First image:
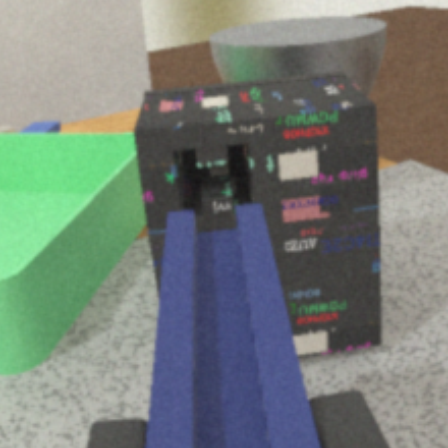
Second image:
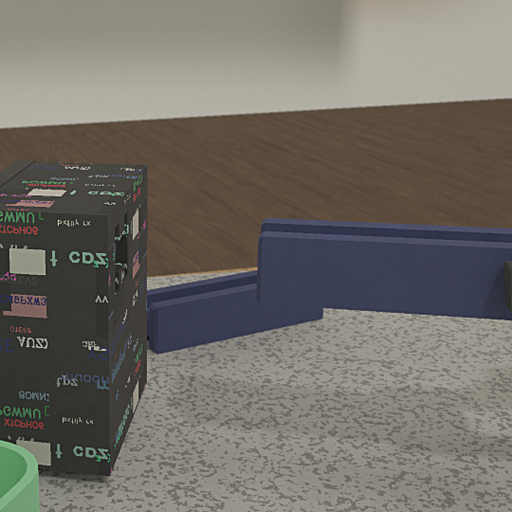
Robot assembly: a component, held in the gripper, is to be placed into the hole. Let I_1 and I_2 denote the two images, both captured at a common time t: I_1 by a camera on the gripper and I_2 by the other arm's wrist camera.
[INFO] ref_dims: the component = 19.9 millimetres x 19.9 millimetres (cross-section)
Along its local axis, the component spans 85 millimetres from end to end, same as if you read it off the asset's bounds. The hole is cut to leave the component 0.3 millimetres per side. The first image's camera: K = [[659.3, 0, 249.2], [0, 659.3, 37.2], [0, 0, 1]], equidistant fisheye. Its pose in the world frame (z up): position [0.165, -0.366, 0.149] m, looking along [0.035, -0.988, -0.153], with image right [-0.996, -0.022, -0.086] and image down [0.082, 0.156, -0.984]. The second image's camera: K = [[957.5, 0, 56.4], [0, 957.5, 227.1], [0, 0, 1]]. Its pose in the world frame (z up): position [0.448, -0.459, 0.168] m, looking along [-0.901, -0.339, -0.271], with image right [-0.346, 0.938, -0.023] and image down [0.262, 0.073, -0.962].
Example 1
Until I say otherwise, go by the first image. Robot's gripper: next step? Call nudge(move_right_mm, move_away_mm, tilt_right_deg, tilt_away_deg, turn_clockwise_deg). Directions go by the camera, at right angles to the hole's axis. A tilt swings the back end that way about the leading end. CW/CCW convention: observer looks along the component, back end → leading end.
nudge(0.1, 0.2, 0, 0, 0)
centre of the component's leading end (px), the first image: [219, 246]
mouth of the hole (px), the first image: [214, 182]
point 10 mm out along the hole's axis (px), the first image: [215, 195]
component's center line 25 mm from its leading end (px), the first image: [223, 305]
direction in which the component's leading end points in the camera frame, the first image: [-0.07, -0.15, 0.99]
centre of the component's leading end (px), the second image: [259, 259]
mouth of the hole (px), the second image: [121, 252]
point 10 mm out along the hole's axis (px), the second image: [154, 254]
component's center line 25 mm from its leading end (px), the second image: [348, 264]
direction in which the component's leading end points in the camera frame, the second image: [-0.97, -0.05, 0.25]
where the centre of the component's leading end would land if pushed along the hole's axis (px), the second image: [121, 252]
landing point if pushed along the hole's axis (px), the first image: [214, 181]
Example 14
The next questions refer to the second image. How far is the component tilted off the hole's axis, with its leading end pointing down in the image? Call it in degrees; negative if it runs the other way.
0
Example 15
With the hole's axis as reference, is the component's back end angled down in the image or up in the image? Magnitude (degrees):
0°
